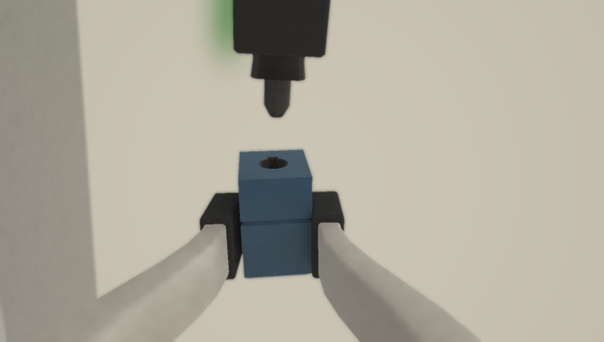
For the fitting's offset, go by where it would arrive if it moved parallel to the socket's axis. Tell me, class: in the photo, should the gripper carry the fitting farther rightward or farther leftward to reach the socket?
It should carry it farther leftward.
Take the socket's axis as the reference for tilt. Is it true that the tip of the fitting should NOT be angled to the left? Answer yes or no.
yes
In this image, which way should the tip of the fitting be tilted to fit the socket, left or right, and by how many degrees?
Right, 3 degrees
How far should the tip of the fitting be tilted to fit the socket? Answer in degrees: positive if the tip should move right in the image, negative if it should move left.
+3°
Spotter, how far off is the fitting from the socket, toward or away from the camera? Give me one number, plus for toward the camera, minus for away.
+5.3 mm
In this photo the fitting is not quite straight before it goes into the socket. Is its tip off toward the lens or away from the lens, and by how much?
Away from the lens, 9°
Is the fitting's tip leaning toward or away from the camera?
It's leaning away from the camera.
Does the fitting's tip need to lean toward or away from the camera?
It needs to lean toward the camera.
